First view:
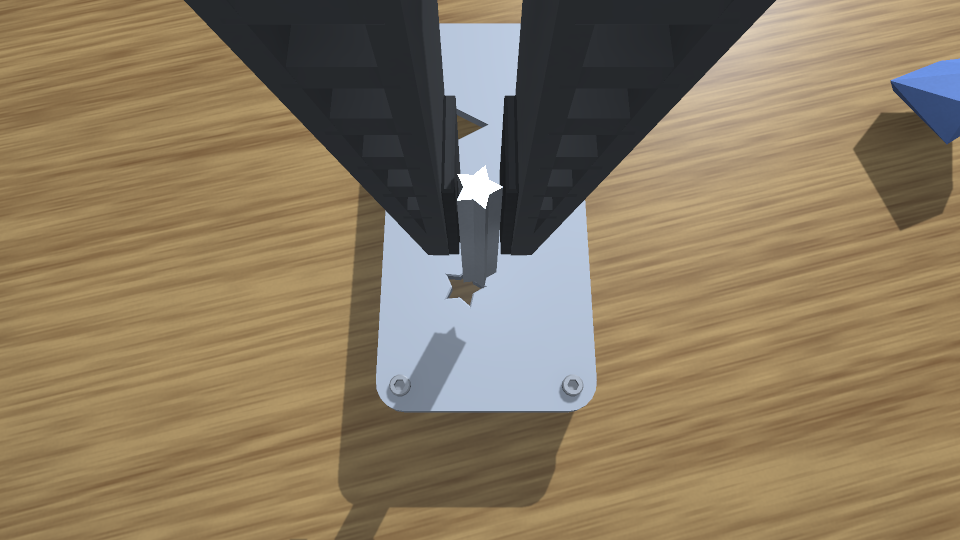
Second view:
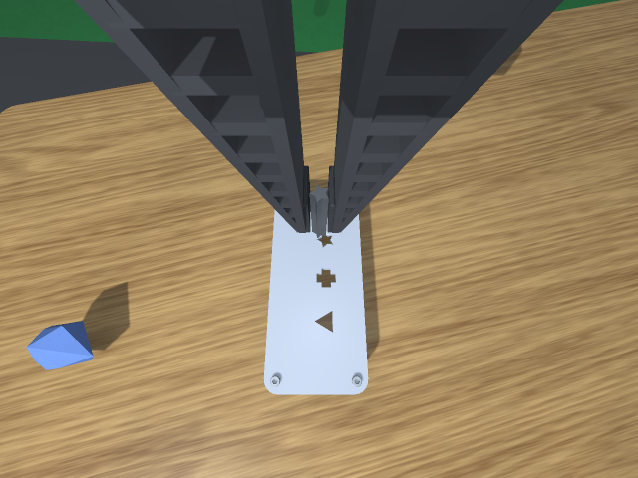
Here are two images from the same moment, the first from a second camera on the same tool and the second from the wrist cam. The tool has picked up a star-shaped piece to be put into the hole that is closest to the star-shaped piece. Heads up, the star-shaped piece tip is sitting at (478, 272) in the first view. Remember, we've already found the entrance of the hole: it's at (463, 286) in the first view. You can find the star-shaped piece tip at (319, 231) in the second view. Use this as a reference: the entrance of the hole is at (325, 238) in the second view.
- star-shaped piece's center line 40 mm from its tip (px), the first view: (477, 187)
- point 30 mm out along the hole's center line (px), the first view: (459, 237)
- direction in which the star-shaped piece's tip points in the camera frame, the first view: [0.00, 0.33, 0.94]
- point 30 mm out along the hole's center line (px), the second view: (327, 216)
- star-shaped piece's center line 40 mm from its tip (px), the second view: (320, 193)
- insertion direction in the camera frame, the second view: [0.00, 0.33, 0.94]
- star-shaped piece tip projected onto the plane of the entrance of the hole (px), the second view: (319, 238)
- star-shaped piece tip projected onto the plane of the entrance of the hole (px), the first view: (478, 287)
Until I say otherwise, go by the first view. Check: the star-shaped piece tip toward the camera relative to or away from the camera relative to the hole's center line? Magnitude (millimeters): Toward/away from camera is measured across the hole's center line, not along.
toward, 0.3 mm
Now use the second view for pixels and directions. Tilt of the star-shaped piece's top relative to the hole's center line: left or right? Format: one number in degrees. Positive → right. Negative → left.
0.0
